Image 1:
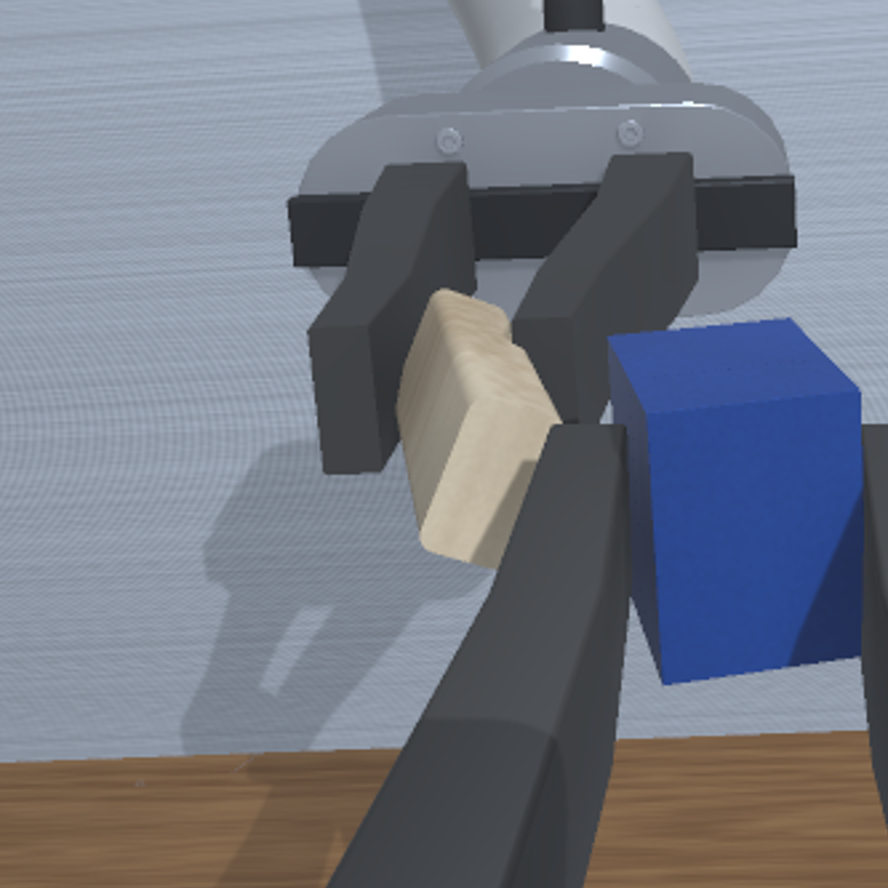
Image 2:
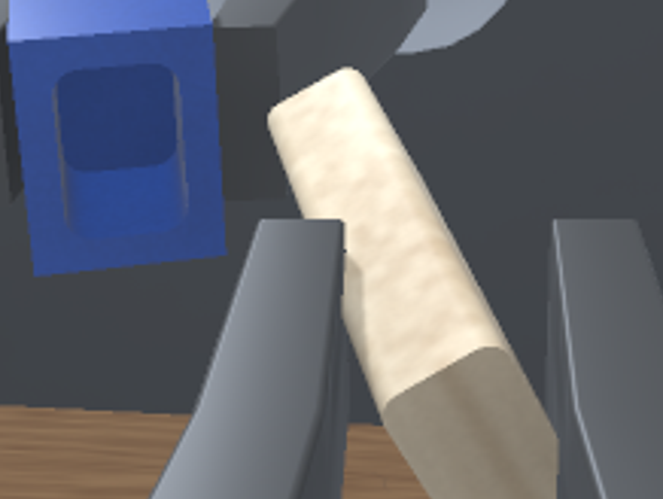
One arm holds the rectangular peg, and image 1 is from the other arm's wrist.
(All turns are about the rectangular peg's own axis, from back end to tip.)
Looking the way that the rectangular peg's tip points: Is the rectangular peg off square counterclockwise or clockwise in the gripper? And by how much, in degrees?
counterclockwise, 26 degrees
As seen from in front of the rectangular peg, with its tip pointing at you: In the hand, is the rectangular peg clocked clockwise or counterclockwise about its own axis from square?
clockwise
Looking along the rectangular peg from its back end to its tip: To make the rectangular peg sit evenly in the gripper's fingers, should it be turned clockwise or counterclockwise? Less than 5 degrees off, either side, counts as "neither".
clockwise
